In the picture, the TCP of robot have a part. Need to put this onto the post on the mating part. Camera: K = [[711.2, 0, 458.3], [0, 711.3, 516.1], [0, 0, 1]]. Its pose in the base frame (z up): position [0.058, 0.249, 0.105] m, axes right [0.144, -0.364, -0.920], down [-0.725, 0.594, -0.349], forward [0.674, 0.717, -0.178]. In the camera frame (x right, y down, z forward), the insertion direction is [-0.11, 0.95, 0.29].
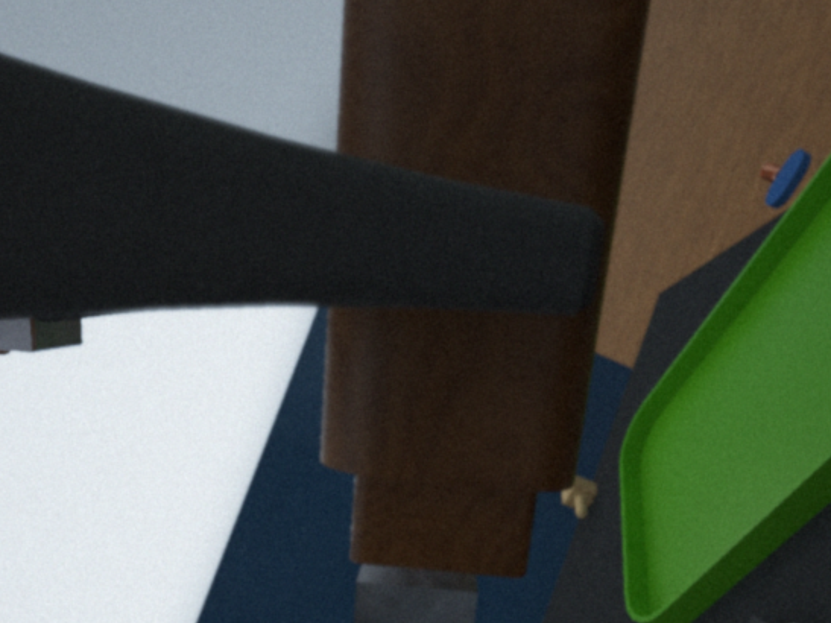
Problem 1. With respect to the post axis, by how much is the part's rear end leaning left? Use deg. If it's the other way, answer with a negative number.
0
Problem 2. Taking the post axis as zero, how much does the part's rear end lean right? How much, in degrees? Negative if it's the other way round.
0
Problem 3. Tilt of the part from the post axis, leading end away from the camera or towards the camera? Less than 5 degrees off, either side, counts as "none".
none
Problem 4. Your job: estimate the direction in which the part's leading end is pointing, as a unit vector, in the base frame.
[-0.51, 0.81, -0.29]
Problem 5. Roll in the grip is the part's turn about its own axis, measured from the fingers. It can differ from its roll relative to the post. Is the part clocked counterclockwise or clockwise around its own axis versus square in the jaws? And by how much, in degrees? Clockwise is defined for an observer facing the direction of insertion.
clockwise, 1 degree
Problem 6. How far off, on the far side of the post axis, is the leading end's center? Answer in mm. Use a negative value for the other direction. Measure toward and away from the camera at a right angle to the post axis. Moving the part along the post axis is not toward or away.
0
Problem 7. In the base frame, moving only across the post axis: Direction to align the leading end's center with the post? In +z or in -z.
+z
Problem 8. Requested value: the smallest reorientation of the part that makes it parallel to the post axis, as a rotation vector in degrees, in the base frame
[0, 0, 0]
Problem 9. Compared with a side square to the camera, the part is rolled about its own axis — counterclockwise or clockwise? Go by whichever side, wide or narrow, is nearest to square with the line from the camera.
counterclockwise
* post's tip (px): [420, 552]
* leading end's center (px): [439, 530]
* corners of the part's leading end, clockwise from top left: [372, 493], [505, 506], [527, 580], [348, 564]
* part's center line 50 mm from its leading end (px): [480, 132]
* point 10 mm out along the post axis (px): [427, 484]
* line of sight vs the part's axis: 72 degrees
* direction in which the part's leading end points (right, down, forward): [-0.11, 0.95, 0.29]
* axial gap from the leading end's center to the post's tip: 4 mm
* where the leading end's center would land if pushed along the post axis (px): [436, 554]
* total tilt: 0 degrees
